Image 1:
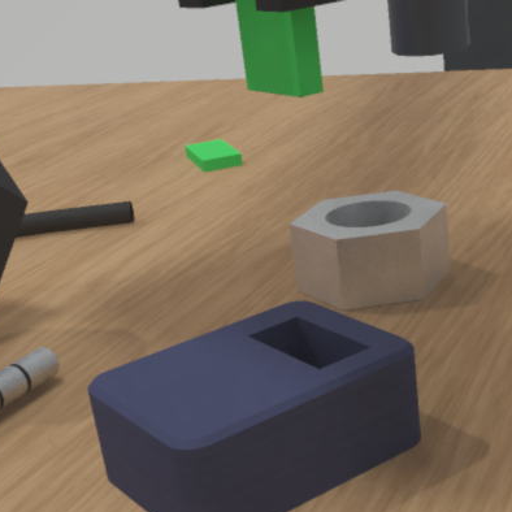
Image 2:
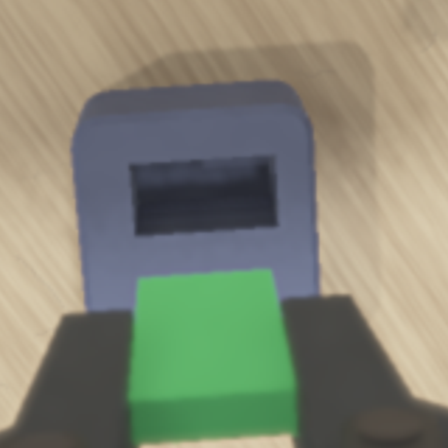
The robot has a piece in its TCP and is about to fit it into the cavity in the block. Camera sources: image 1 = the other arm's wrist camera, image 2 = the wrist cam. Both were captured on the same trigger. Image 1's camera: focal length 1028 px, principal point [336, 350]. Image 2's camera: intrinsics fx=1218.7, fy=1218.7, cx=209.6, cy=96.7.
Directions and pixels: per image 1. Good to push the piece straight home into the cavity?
Yes. It's lined up and straight, so guide it straight in.
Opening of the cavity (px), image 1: [307, 341]
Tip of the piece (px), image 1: [284, 91]
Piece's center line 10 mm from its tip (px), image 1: [276, 23]
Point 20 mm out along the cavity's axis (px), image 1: [293, 228]
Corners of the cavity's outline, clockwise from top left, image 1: [247, 336], [296, 316], [370, 347], [319, 369]
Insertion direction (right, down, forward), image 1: [0.10, 0.91, 0.41]
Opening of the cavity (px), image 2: [204, 196]
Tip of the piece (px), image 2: [206, 292]
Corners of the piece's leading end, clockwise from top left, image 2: [138, 278], [270, 269], [272, 306], [141, 315]
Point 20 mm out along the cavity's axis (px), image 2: [208, 243]
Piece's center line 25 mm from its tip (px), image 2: [212, 399]
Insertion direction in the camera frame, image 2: [-0.03, -0.22, 0.98]
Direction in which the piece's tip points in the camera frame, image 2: [-0.03, -0.22, 0.98]
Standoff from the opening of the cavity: 41.4 mm
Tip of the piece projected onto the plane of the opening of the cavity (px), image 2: [198, 182]
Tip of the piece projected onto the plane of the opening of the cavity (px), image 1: [314, 336]
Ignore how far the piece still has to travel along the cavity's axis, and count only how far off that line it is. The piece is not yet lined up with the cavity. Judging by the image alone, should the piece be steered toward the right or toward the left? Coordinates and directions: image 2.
Toward the right
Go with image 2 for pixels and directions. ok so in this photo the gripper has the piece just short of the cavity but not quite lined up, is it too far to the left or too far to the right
too far to the left
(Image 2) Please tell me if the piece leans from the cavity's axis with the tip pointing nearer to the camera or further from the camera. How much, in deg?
0 degrees
